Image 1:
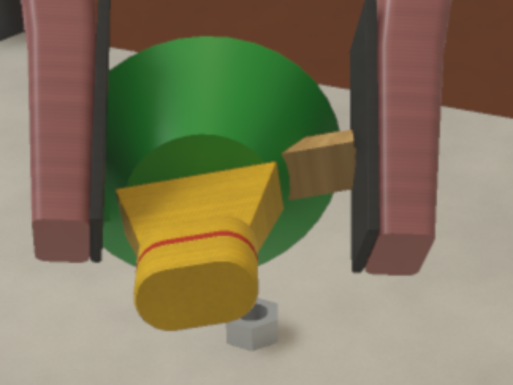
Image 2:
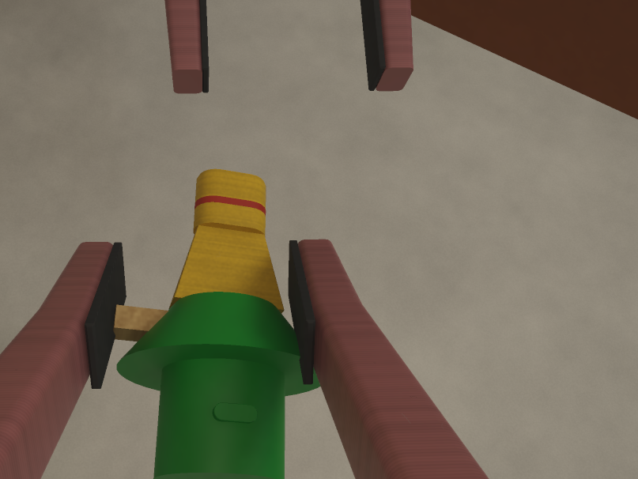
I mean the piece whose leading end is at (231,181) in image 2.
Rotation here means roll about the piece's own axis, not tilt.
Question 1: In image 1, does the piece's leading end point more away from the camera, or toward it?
Toward

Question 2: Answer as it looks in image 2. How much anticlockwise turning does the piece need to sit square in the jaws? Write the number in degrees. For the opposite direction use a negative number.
14
